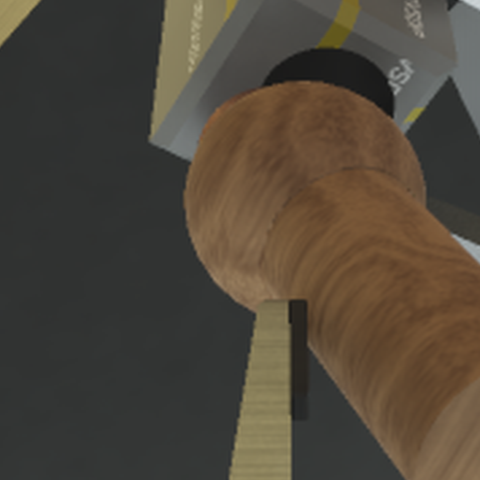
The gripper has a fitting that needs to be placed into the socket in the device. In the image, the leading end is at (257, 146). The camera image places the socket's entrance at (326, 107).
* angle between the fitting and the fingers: 23.3°
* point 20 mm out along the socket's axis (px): (330, 185)
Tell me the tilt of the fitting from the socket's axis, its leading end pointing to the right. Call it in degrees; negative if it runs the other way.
-22.3
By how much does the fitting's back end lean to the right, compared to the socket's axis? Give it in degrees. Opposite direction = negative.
22.3
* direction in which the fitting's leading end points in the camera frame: [-0.42, -0.54, 0.73]
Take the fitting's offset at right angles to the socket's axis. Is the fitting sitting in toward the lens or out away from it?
out
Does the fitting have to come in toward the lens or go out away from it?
in
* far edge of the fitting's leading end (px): (262, 200)
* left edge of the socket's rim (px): (256, 108)
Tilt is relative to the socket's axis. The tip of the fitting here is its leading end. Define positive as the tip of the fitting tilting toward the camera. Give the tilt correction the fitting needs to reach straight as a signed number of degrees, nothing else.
6.8
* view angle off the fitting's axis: 34.3°
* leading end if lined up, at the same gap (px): (326, 125)
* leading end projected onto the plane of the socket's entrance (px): (257, 128)
